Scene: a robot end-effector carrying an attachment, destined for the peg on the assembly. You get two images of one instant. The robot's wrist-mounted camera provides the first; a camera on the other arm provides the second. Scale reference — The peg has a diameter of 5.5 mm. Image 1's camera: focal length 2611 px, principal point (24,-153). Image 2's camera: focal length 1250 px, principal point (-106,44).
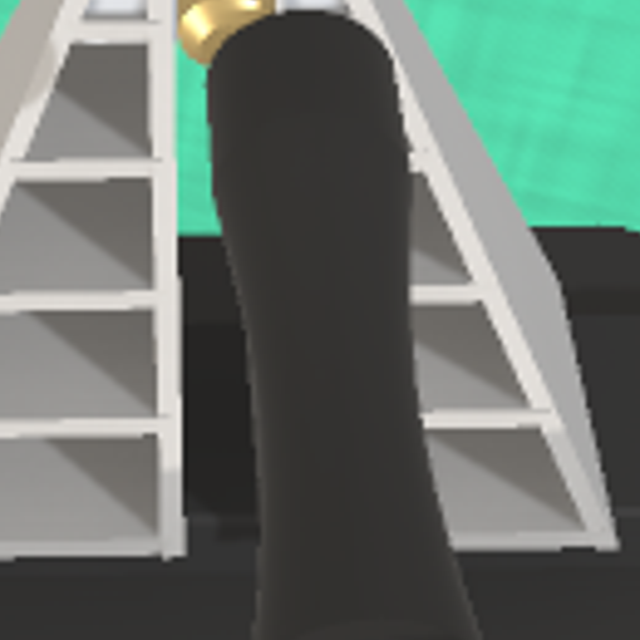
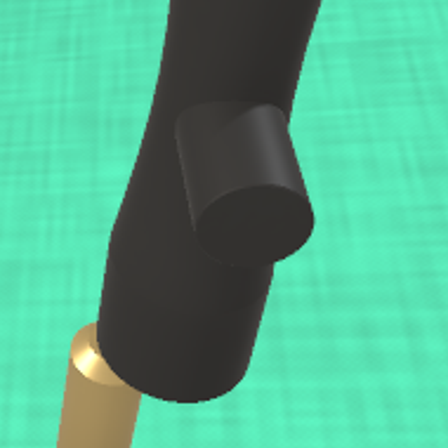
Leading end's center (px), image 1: (299,80)
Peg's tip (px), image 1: (228,47)
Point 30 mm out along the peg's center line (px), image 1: (258,484)
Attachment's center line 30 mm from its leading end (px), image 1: (349,502)
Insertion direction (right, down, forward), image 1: [0.02, -0.61, 0.79]
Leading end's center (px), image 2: (172,343)
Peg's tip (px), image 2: (111,342)
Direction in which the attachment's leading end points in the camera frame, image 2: [0.00, 0.80, 0.60]
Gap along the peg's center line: 1.5 mm
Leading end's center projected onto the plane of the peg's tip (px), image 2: (169,356)
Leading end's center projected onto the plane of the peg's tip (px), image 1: (298,61)
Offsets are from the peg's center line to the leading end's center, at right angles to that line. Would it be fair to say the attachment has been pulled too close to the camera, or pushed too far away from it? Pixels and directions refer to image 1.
pushed
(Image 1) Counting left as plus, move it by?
3.7 mm
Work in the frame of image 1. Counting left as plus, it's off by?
-3.7 mm
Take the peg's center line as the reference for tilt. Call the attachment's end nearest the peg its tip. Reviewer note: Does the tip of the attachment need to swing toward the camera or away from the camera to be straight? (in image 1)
The tip needs to swing 3° toward the camera.
